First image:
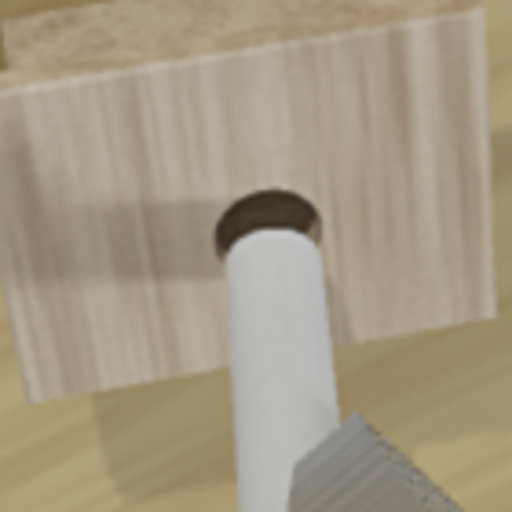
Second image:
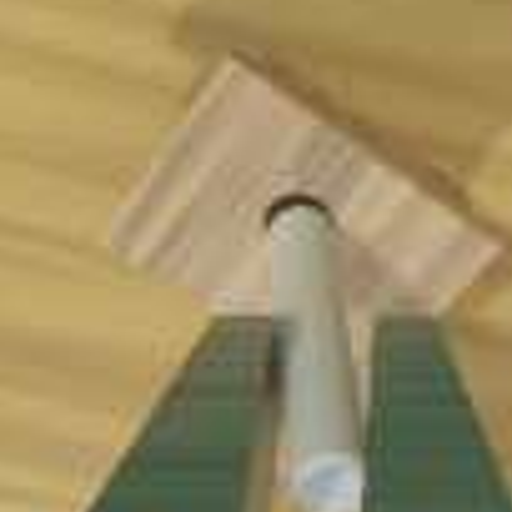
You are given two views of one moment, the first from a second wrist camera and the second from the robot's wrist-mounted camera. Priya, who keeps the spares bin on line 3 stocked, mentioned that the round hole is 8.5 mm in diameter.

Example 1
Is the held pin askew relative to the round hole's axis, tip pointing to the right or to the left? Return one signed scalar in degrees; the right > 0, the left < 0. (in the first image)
8

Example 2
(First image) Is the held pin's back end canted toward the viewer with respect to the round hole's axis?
No

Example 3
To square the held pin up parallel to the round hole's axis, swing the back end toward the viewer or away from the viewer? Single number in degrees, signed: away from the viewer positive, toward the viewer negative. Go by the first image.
-5

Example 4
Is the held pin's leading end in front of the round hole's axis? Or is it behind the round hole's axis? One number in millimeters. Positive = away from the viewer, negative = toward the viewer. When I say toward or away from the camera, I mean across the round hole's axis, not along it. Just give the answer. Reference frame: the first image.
0.6
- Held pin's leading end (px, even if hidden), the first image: (273, 259)
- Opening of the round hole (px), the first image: (267, 235)
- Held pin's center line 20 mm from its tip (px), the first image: (289, 454)
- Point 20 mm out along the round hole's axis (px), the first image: (317, 401)
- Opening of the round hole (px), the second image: (299, 225)
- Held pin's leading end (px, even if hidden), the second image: (300, 232)
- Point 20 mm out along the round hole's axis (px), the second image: (279, 317)
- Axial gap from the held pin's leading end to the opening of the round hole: 2.3 mm
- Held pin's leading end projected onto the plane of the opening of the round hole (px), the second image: (302, 222)
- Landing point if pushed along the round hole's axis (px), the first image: (267, 241)

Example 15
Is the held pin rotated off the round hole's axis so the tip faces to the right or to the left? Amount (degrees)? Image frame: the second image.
Left, 9 degrees
